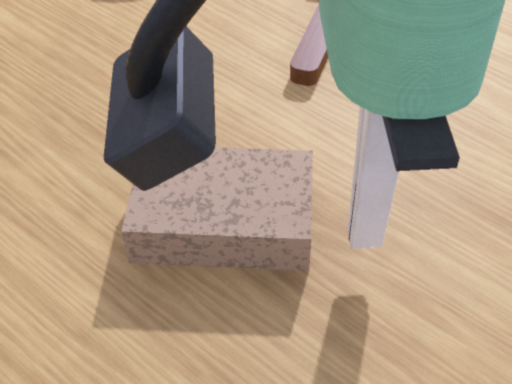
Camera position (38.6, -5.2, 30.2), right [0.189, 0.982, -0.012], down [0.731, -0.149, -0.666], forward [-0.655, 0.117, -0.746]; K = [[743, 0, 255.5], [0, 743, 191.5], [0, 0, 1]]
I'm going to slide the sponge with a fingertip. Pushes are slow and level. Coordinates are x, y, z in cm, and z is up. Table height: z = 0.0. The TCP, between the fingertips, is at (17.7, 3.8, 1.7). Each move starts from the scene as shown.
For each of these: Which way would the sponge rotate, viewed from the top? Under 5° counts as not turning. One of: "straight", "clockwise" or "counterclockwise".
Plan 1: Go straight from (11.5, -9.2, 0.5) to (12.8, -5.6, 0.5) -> straight
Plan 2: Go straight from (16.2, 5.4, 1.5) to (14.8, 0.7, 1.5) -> straight
